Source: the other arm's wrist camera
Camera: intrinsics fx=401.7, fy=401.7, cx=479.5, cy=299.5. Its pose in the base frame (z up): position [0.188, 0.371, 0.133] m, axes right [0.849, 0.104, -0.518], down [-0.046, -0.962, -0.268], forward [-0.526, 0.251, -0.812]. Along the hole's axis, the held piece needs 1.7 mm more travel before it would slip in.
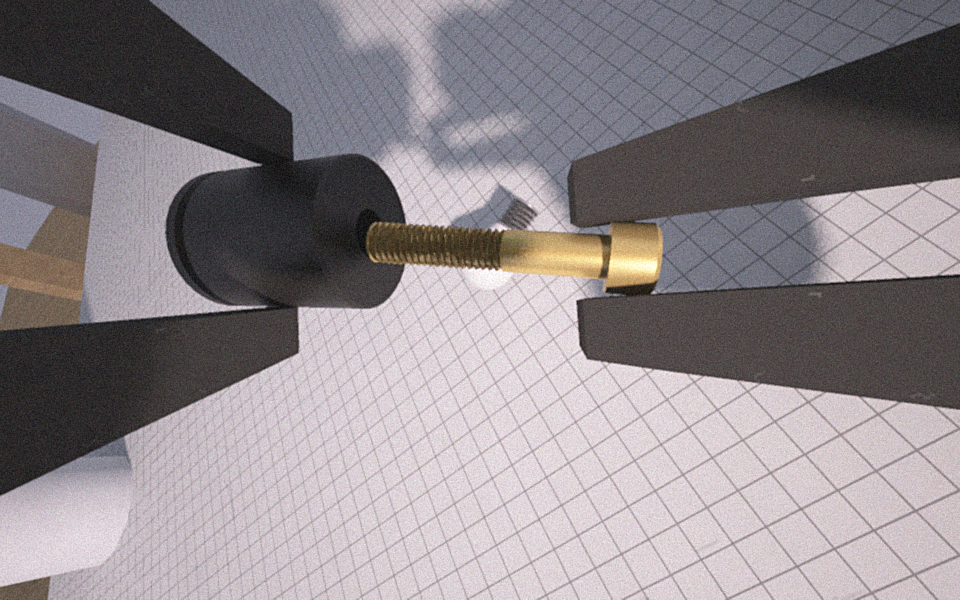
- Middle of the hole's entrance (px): (370, 233)
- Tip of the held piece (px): (375, 242)
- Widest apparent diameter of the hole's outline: 49 px
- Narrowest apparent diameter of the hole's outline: 28 px
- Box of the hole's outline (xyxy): [355, 208, 384, 257]
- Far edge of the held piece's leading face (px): (384, 241)
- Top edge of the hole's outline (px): (368, 208)
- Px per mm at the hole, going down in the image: 8.0
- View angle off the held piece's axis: 62°
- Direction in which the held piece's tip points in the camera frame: [-0.97, -0.09, 0.22]
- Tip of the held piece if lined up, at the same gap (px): (382, 232)
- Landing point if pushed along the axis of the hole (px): (363, 242)
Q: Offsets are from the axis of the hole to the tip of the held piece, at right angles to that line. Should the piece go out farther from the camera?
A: Yes
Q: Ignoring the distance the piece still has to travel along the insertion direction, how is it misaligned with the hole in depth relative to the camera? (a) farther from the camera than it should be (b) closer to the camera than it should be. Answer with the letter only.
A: b
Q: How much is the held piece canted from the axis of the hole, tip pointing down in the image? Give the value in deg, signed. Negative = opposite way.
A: -6
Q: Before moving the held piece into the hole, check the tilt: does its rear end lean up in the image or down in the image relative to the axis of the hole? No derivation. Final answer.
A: Down
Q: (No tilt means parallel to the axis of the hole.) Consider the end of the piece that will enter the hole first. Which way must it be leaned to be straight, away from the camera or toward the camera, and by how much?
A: Away from the camera, 6°
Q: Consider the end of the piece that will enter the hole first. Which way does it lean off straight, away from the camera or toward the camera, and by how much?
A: Toward the camera, 6°
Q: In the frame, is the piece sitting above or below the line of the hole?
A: Below
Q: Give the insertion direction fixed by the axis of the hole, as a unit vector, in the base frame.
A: [-0.98, 0.00, 0.21]
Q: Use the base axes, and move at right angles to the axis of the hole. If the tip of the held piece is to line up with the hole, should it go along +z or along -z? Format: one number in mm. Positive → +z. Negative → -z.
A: -1.1
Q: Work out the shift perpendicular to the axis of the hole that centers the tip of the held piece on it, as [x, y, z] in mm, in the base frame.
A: [-0.2, 1.8, -1.1]
